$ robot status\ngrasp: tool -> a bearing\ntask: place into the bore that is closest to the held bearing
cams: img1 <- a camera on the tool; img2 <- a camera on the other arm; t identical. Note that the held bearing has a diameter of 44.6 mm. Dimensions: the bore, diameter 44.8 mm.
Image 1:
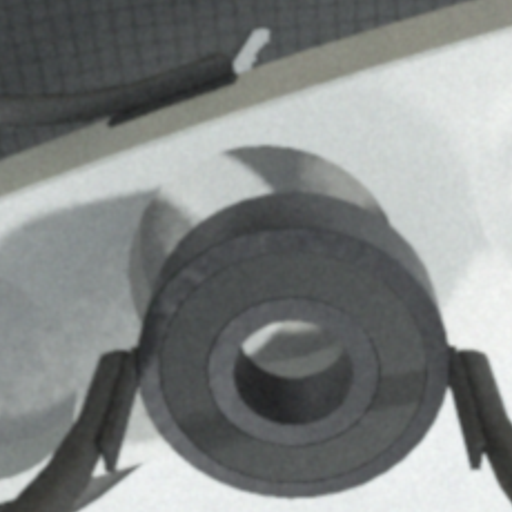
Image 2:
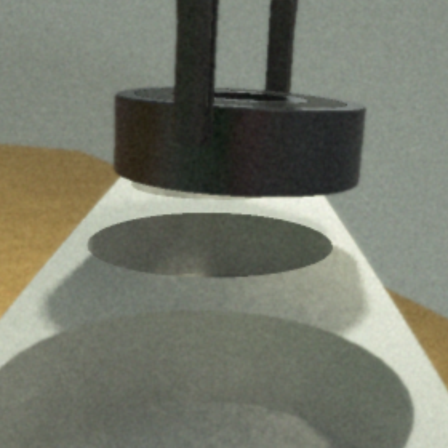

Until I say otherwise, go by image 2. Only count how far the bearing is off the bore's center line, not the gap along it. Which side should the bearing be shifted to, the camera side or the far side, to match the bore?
The camera side, 3 mm.
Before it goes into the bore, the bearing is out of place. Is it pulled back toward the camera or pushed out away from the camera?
Pushed out
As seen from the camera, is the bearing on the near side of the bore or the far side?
far
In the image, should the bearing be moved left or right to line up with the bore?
Left
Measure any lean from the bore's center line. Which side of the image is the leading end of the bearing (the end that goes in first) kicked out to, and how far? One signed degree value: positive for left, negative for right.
2°
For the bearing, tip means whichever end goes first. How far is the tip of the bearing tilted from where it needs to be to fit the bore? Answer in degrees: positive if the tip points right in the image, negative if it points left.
-2°
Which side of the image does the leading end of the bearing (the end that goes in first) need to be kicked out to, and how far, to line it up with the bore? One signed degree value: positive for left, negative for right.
-2°
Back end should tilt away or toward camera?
away
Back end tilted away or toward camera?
toward
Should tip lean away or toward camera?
toward
